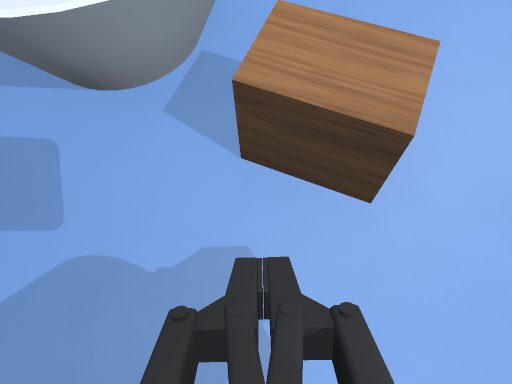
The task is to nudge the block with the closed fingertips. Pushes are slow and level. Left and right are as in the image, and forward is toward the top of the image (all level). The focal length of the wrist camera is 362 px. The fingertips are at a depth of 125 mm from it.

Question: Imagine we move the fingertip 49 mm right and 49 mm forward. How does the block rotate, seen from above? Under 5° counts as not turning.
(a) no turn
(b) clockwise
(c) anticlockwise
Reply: c

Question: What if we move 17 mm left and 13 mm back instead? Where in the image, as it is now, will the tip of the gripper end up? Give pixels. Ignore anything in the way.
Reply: (212, 310)

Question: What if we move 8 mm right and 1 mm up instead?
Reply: (286, 269)

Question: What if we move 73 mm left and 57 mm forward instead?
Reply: (87, 135)

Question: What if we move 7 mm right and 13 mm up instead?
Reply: (284, 261)

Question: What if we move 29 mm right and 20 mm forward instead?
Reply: (342, 217)

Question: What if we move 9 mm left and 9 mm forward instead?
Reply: (238, 245)
